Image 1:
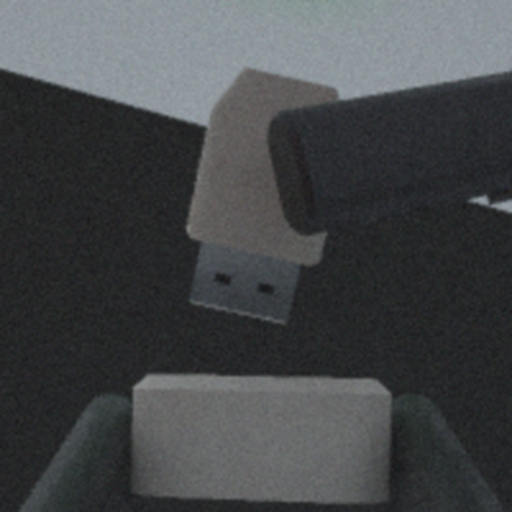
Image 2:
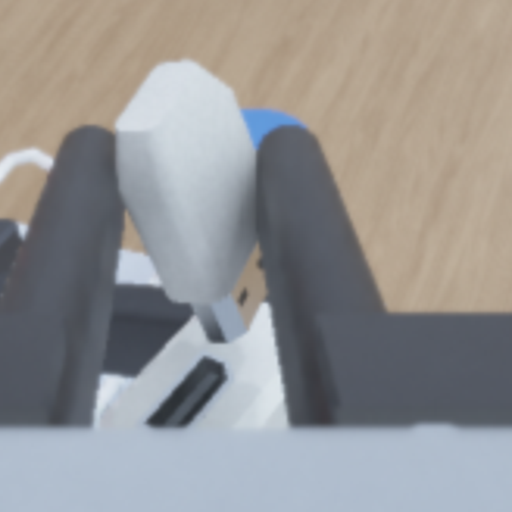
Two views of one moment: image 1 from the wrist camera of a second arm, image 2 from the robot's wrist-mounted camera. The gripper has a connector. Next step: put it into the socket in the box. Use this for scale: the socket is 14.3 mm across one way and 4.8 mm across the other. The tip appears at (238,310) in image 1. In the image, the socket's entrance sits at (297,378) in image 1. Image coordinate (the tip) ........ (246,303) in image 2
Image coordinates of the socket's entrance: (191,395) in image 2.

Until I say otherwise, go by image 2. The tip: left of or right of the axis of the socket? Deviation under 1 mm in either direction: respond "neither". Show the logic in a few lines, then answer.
Tip at (246,303), socket at (191,395)
Gap along the axis ≈ 9.5 mm
Pushed straight in, it lands at (244,362)
Its miss has a component of 52.2 px right
Scale that way ≈ 7.99 px/mm
Offset = 52.2 / 7.99 = 6.5 mm
=> Right
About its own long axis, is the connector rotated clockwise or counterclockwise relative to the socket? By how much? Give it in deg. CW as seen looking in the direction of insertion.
6 degrees counterclockwise
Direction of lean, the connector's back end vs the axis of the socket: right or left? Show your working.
Tip at (246,303)
30 mm back along its center line: (164,112)
If it were straight, that would be at (254,91)
The difference has a component of 89.9 px left
At about 8.93 px/mm, that's 89.9 / 8.93 = 10.1 mm
Its back end leans asin(10.1 / 30) = 20° that way, so its tip points right
=> Left
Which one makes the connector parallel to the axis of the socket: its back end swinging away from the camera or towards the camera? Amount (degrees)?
4 degrees away
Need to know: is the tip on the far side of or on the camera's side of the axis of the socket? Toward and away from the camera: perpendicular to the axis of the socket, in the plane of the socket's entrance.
Far side
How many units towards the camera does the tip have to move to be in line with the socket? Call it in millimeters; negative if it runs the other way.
+6.4
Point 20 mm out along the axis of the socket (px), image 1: (301,233)
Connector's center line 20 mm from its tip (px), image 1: (270,170)
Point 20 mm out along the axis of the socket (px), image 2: (192,264)
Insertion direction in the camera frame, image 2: [0.00, 0.88, 0.47]
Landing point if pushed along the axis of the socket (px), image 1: (237,377)
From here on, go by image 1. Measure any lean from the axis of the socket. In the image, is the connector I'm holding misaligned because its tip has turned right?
No
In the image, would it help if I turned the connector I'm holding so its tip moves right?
Yes
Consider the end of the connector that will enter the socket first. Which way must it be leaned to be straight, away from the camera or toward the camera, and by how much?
Toward the camera, 17°
